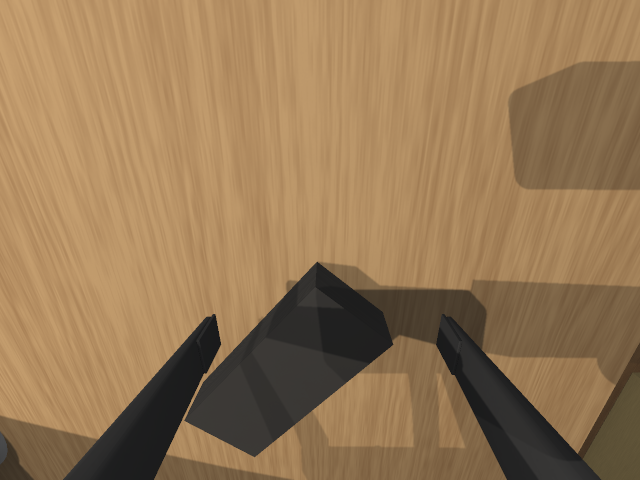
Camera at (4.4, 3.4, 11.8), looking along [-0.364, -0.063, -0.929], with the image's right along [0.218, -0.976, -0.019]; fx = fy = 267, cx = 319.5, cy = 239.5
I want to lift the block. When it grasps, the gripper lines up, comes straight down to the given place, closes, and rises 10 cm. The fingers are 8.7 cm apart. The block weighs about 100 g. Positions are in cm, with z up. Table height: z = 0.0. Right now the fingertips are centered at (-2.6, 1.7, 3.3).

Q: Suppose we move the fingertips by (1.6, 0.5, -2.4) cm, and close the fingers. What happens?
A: A finger catches its edge, and pushes it aside.

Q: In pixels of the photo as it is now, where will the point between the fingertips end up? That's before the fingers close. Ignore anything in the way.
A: (324, 263)
